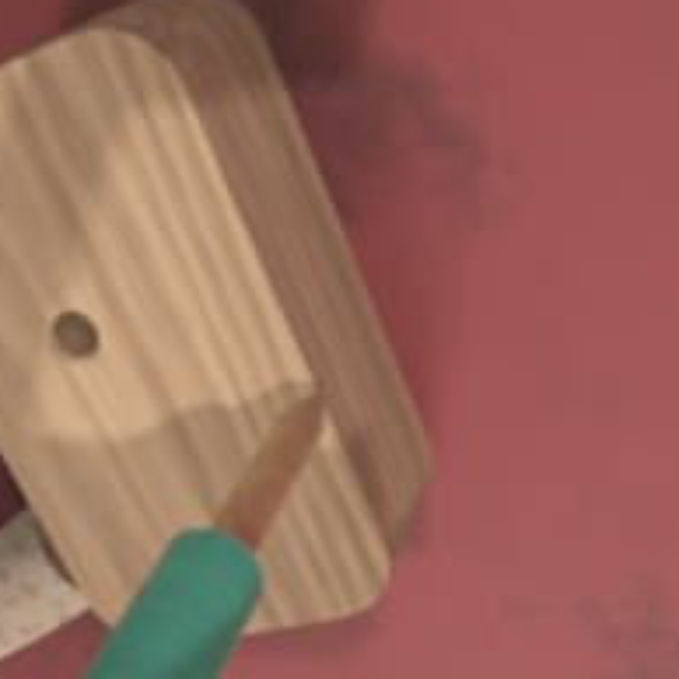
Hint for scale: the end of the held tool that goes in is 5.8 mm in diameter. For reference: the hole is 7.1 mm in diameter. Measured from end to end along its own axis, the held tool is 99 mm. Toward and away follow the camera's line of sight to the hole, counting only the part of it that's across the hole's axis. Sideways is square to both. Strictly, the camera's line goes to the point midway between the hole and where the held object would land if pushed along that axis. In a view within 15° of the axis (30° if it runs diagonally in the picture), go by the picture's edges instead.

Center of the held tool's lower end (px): [321, 392]
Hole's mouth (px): [72, 336]
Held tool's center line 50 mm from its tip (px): [174, 639]
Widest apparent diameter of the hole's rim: 51 px
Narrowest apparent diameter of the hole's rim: 41 px
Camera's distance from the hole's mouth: 17.7 cm
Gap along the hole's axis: 2.3 mm
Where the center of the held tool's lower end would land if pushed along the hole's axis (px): [326, 384]
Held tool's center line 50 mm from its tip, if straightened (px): [174, 639]
